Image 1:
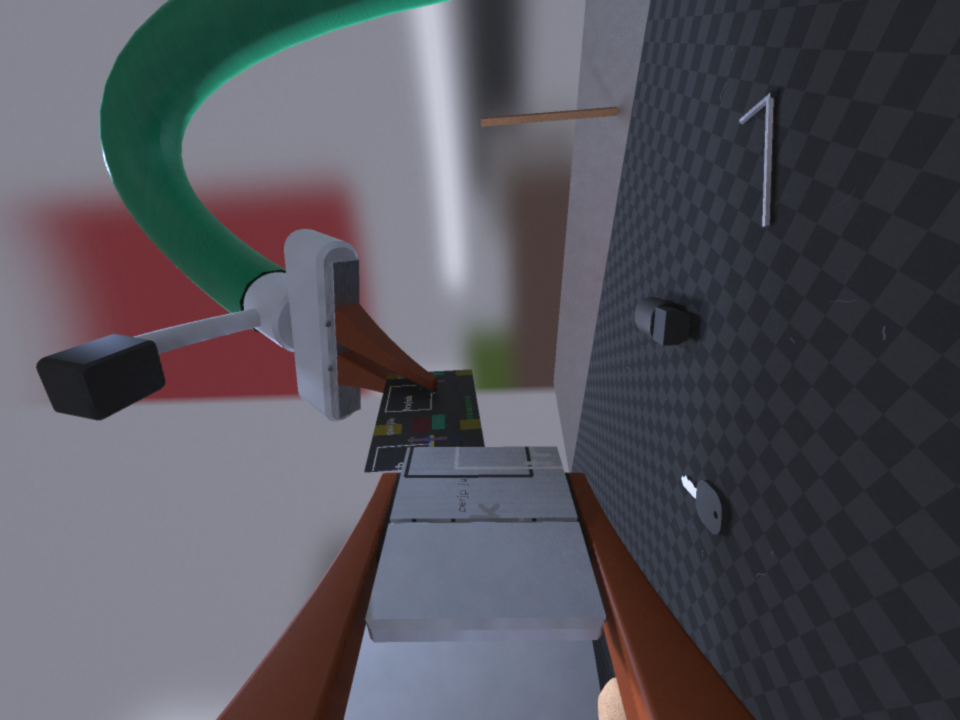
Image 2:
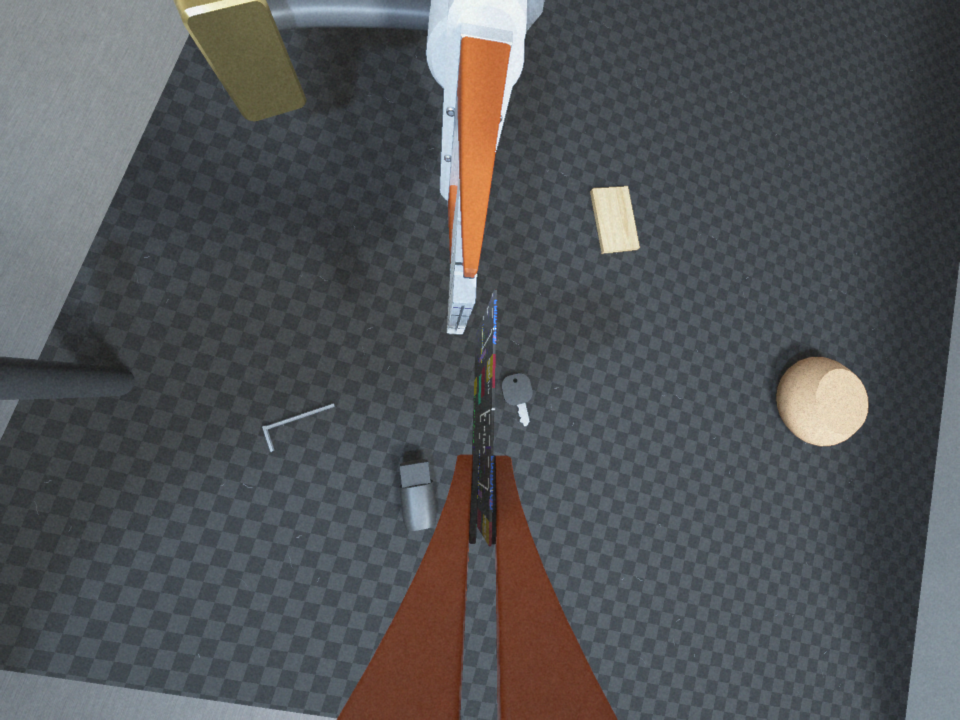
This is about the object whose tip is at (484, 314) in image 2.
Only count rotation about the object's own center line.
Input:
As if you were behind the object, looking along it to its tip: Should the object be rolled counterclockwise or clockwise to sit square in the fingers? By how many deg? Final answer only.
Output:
8 deg counterclockwise

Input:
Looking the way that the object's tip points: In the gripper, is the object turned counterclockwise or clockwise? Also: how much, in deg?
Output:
8 deg clockwise

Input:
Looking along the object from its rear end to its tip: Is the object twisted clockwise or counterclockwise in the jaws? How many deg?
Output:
8 deg clockwise
